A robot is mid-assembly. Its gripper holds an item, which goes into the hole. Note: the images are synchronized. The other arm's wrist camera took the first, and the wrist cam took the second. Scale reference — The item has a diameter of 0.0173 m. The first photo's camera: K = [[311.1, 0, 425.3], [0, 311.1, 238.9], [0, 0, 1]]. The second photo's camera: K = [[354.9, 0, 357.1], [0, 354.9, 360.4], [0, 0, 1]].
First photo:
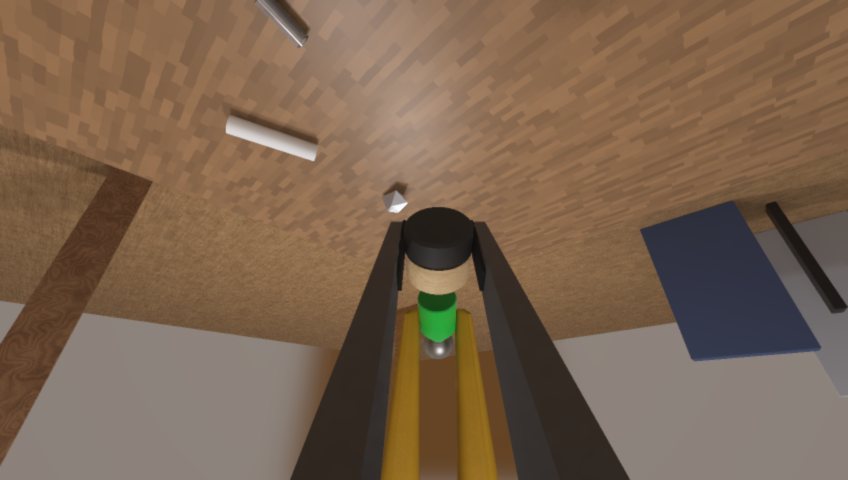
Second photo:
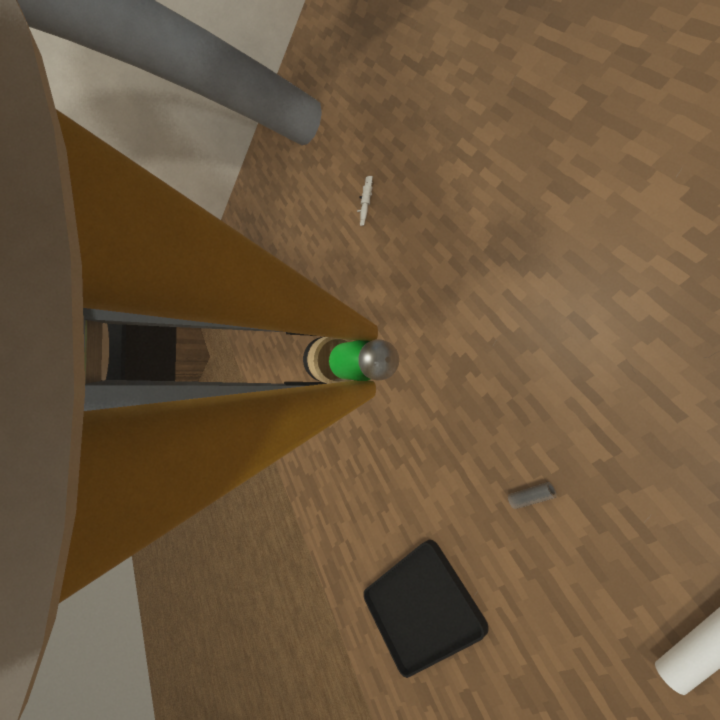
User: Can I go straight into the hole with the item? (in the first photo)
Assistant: Yes. It's lined up and straight, so slide it straight in.
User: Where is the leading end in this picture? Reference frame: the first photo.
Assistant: (437, 296)
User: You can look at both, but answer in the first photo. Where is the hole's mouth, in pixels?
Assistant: (437, 271)
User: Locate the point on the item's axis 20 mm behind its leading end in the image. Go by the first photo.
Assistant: (437, 324)
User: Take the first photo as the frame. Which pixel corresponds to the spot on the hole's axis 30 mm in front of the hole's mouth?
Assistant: (436, 316)
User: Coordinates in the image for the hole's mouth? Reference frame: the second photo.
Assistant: (338, 360)
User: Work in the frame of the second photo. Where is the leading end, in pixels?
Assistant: (346, 361)
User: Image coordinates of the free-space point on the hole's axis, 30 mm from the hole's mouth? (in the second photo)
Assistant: (360, 361)
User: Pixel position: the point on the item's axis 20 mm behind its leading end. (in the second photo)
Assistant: (363, 360)
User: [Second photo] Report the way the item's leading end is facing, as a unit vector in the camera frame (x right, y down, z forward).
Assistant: [-0.37, 0.01, 0.93]
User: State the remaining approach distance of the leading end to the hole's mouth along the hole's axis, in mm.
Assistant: 14.9 mm
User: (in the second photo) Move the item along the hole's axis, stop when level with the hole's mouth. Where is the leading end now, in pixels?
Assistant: (336, 360)
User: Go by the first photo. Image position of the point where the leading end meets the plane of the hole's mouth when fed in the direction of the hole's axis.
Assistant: (437, 272)
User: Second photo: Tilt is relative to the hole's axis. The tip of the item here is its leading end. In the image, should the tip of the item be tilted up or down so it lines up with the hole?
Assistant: up
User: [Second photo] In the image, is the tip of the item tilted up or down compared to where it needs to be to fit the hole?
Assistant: down
